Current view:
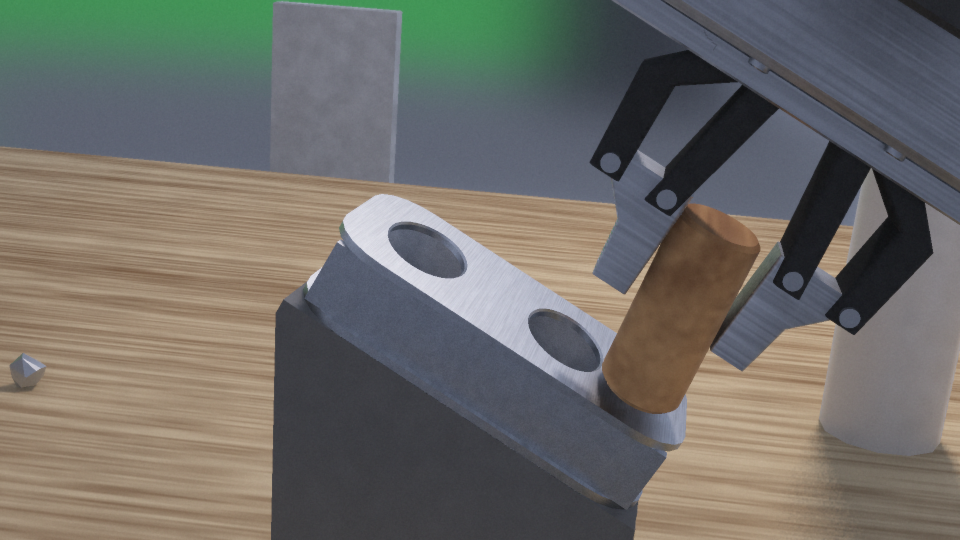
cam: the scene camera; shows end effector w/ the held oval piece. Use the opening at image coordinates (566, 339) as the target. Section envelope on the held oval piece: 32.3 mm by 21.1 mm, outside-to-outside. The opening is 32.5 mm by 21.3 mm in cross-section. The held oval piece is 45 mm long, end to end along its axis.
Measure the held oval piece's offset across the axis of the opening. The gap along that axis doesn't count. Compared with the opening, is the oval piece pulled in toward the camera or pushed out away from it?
Pulled in
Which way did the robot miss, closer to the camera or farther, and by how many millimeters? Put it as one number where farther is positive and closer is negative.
-7 mm
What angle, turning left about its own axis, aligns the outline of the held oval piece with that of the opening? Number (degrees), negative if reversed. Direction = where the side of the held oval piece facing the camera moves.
0
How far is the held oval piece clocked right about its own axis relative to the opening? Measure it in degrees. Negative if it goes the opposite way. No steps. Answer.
0
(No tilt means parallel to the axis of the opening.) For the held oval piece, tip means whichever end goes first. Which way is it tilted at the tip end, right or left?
right
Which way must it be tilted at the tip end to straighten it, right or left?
left
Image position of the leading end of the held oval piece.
(639, 386)
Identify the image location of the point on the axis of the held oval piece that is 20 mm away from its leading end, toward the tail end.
(674, 316)
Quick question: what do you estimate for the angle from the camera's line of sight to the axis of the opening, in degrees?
71
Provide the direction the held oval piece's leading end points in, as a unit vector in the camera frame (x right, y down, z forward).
[-0.38, 0.87, 0.31]
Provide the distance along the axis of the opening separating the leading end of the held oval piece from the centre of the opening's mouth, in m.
0.003
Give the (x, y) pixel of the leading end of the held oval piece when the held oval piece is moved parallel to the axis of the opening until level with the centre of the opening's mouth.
(631, 396)
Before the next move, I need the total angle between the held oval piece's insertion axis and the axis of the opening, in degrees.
9
